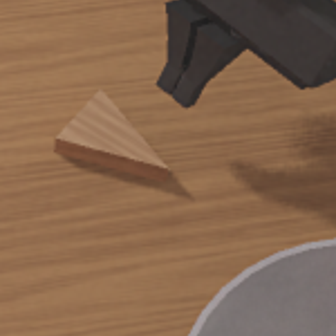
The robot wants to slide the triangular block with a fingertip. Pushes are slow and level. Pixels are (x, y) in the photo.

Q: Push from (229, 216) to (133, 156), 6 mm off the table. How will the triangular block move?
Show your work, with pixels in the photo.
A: In the photo, it goes mostly left.
The center of mass is at (106, 138).
The push's line passes through the center of mass.
Pushing left, through the center of mass, slides it with almost no turn.
Answer: It slides along with almost no turn.
